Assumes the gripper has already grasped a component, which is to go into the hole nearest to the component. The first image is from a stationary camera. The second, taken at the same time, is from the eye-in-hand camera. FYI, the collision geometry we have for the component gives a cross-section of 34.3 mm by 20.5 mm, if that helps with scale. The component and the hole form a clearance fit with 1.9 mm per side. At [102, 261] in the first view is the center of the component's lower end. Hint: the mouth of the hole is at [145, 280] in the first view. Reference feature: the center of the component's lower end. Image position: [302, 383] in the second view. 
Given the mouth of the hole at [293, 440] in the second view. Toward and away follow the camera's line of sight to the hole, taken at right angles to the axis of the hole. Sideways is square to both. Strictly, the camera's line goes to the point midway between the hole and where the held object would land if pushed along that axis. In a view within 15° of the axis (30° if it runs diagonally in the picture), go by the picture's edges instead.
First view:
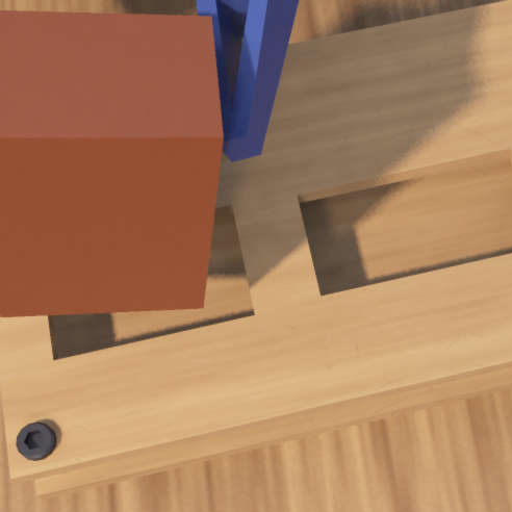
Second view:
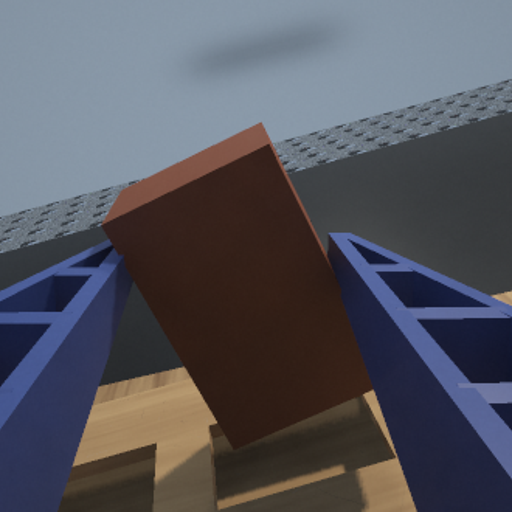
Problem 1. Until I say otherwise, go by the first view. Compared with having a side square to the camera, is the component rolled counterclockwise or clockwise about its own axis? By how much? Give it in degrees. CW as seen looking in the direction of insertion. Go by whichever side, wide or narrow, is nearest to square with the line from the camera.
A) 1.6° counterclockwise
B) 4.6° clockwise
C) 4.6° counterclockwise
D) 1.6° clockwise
D

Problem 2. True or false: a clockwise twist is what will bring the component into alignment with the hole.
False

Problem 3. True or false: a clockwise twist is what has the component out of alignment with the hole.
True

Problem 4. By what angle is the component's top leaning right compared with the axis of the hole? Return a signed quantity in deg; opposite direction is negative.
12.4

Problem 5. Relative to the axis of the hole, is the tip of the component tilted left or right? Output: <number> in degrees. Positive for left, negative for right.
12.4

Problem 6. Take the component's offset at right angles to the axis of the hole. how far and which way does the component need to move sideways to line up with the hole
4.9 mm right

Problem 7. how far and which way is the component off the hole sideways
4.9 mm left
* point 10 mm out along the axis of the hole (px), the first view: [132, 258]
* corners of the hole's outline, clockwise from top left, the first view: [38, 245], [231, 204], [254, 315], [53, 360]
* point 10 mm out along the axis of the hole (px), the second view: [284, 401]
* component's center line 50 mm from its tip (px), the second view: [198, 190]
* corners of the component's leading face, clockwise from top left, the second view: [232, 383], [362, 325], [388, 383], [233, 450]
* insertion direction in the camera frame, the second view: [0.23, 0.95, 0.19]
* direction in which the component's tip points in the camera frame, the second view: [0.45, 0.87, 0.21]
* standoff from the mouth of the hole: 12.7 mm
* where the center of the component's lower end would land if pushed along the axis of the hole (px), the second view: [314, 432]
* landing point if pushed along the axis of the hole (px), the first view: [120, 288]
